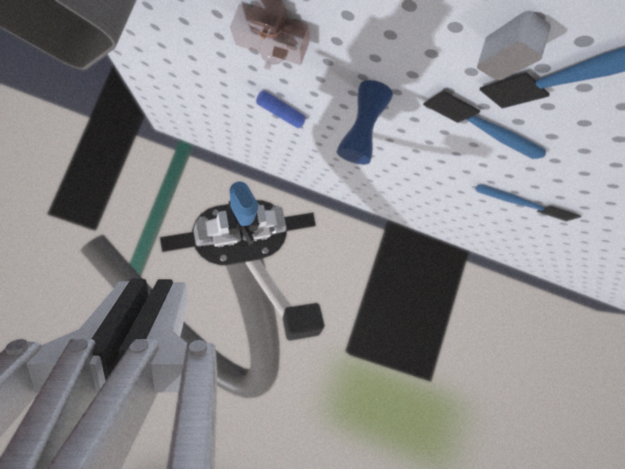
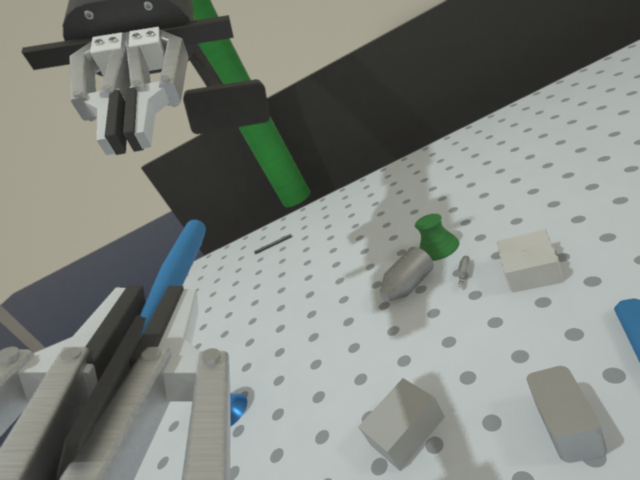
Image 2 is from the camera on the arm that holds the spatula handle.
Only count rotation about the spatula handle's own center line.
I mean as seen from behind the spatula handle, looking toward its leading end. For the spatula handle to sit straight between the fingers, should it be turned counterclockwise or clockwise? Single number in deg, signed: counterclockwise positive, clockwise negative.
20
